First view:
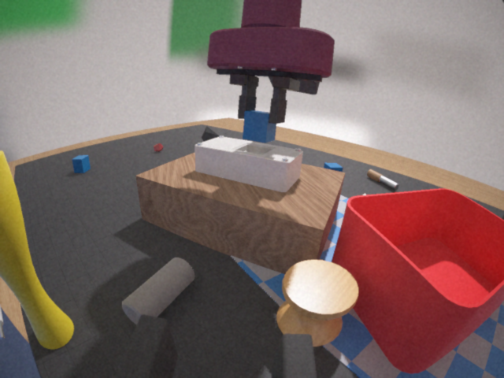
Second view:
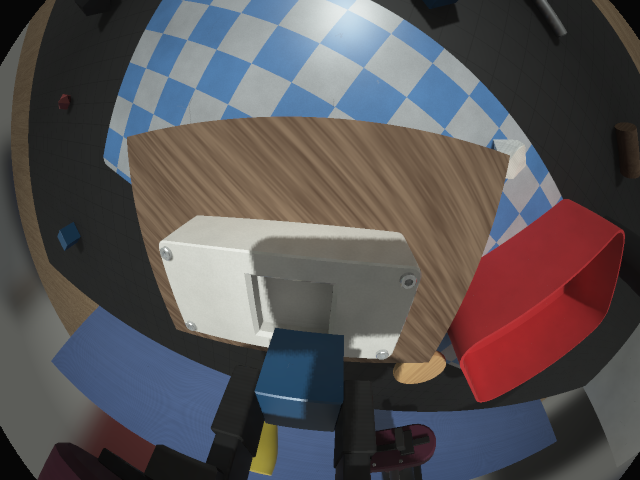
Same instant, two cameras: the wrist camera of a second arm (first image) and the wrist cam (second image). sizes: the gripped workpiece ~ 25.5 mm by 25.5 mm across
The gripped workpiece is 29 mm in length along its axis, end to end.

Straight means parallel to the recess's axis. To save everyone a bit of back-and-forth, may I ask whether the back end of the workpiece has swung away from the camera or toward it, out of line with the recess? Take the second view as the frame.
Toward
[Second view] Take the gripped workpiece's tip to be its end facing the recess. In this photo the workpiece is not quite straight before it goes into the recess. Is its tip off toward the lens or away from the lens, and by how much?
Away from the lens, 3°
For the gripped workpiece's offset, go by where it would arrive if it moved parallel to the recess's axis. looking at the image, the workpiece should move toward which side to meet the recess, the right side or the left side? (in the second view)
the left side
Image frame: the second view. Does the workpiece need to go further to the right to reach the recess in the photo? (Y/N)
N
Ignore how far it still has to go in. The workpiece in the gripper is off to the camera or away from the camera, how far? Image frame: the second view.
Away from the camera, 7.2 mm.
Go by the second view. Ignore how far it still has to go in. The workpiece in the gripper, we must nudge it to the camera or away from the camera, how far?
To the camera, 7.2 mm.
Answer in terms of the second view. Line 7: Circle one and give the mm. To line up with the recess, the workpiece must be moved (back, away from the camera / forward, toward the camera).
Forward, toward the camera, 7.2 mm
